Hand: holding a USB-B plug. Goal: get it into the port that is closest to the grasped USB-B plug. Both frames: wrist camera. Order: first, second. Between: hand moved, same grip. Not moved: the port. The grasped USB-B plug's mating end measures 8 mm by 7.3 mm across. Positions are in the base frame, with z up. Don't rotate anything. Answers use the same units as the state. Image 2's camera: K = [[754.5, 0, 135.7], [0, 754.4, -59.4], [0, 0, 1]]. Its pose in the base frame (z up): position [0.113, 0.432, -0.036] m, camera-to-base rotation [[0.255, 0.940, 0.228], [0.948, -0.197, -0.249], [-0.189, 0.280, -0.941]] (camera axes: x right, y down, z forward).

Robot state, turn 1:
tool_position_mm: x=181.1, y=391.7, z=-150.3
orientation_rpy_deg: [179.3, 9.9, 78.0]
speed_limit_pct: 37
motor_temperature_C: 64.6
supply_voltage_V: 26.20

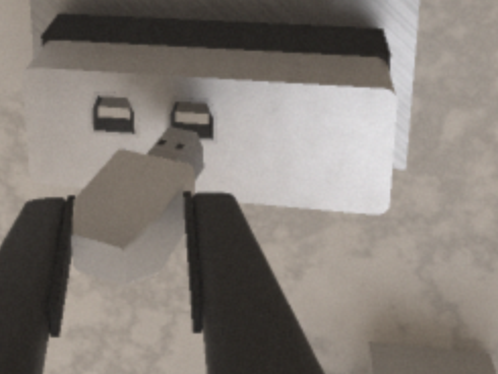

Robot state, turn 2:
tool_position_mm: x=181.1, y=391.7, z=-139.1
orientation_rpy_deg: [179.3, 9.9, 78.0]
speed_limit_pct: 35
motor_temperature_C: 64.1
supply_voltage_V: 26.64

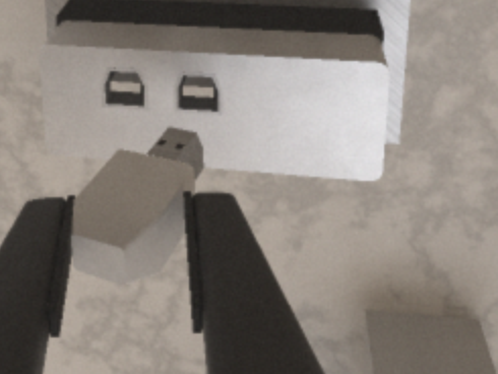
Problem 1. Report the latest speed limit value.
35%

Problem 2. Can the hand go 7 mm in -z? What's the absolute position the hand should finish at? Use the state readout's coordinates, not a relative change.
x=181.1, y=391.7, z=-146.1

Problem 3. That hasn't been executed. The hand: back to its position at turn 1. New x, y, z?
x=181.1, y=391.7, z=-150.3
